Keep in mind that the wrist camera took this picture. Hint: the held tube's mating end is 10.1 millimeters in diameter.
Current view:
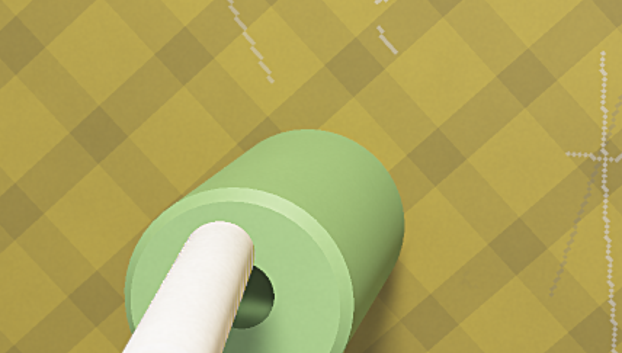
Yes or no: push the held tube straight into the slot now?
No. Tilt the held tube's rear end 12° left, pivoting on its tip. Move the held tube 1.2 mm left and 10.4 mm down in the image. Then guide it straight in.
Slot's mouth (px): (240,295)
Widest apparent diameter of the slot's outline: 69 px
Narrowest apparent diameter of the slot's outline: 66 px
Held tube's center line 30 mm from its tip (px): (183,332)
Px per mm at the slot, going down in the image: 6.2
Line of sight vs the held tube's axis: 19°
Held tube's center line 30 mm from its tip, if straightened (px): (131,336)
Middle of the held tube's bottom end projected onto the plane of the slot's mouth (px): (245,230)
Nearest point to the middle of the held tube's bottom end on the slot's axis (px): (214,323)
